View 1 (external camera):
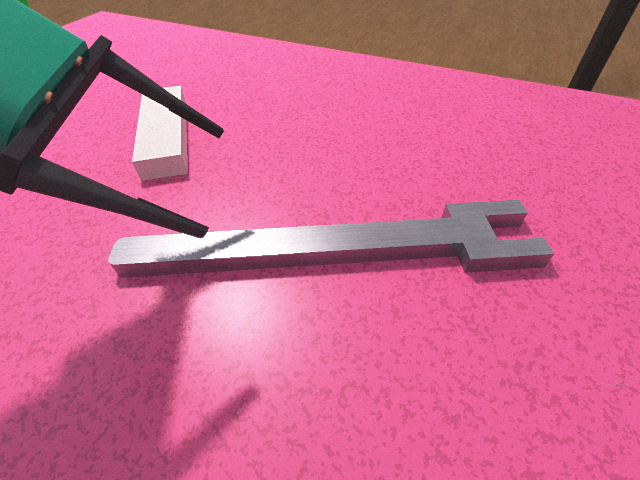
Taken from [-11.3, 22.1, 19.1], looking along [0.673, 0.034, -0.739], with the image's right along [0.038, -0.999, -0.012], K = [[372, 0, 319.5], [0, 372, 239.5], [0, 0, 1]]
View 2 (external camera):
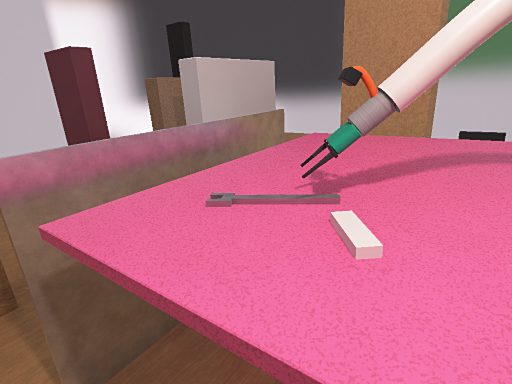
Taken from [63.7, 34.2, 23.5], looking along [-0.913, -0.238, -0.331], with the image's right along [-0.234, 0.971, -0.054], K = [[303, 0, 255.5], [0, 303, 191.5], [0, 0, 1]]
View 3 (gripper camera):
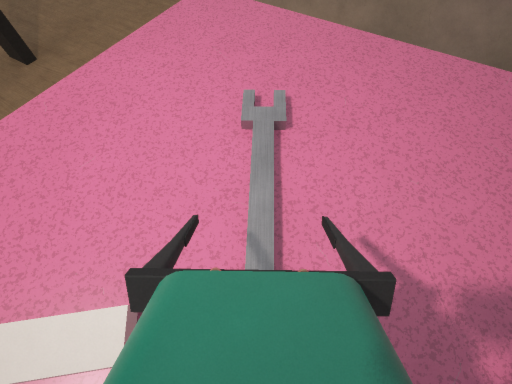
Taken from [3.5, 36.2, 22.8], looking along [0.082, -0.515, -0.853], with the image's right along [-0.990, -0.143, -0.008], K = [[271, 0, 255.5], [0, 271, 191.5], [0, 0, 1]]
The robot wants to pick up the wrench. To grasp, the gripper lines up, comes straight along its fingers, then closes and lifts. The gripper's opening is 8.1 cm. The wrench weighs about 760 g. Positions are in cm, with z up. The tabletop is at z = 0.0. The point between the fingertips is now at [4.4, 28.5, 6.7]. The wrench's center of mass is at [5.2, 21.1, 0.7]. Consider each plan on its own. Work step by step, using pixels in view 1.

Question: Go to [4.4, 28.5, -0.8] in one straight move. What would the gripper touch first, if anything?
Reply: Path of the gripper's tip: [214, 176] to [238, 263]
Height above the table: 6.7 cm to -0.8 cm
After 6.6 cm, a finger hits the table at [229, 309].
Answer: The table

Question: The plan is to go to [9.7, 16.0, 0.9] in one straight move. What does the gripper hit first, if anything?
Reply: Path of the gripper's tip: [214, 176] to [416, 197]
Height above the table: 6.7 cm to 0.9 cm
After 12.9 cm, a finger hits the wrench at [409, 240].
Answer: The wrench
